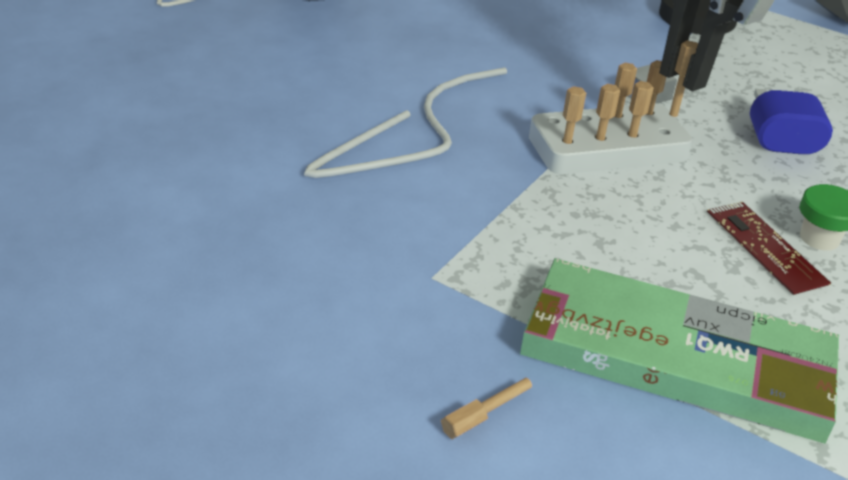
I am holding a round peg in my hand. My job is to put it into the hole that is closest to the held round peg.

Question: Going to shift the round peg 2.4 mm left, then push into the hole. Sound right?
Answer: Yes. It's already straight, so go ahead.
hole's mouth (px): (664, 131)
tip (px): (673, 114)
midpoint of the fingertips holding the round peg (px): (682, 80)
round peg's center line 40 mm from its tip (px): (690, 49)
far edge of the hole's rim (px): (665, 128)
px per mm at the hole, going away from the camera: 0.9
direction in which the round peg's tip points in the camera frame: [-0.08, 0.79, 0.61]

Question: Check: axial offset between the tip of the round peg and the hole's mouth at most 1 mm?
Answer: no
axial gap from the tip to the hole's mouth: 11.2 mm
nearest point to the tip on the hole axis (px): (669, 113)
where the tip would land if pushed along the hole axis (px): (669, 131)
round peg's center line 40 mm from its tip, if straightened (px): (690, 49)
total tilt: 1°
